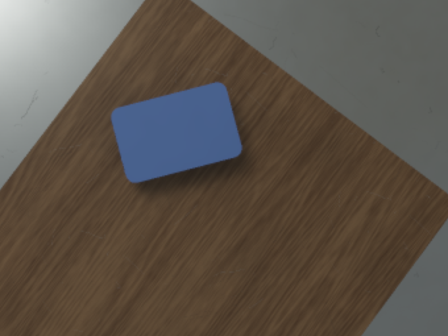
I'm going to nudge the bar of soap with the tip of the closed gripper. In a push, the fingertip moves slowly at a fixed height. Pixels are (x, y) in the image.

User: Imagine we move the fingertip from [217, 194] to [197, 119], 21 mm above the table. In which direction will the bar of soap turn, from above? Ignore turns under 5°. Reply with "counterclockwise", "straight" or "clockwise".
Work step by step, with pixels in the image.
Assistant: In the image, it goes mostly up.
The center of mass is at [174, 132].
The push's line passes right of the center of mass.
Pushing up, right of the center of mass, turns it counterclockwise.
Answer: counterclockwise
